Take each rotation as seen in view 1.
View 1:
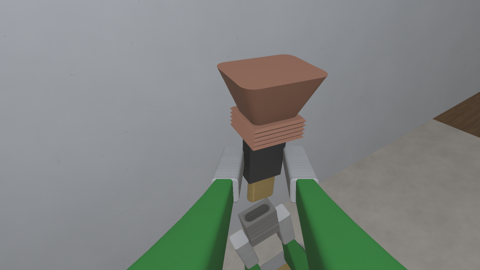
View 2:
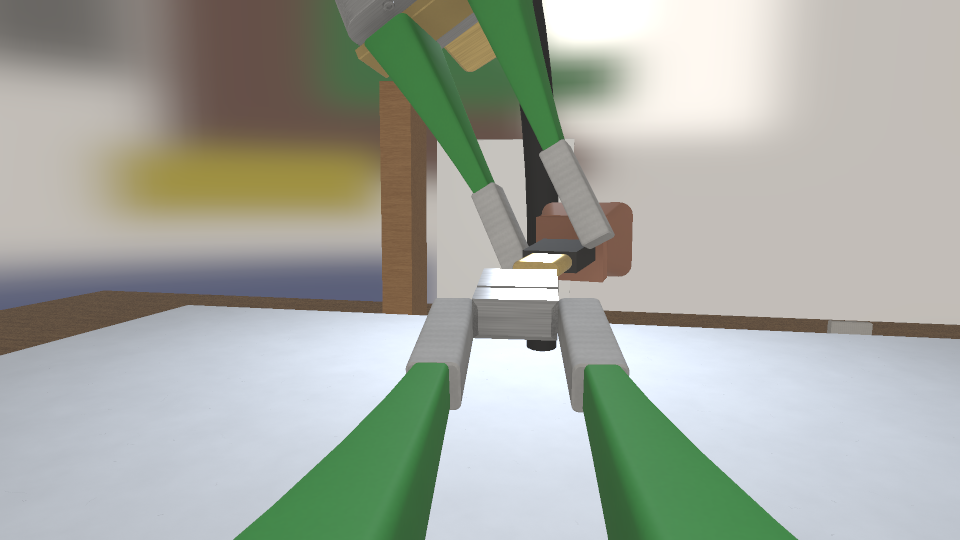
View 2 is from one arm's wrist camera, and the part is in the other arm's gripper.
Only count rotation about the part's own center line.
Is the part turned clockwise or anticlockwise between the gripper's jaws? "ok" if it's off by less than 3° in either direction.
Anticlockwise
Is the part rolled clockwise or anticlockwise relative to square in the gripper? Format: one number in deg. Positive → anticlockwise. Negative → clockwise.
+29.1
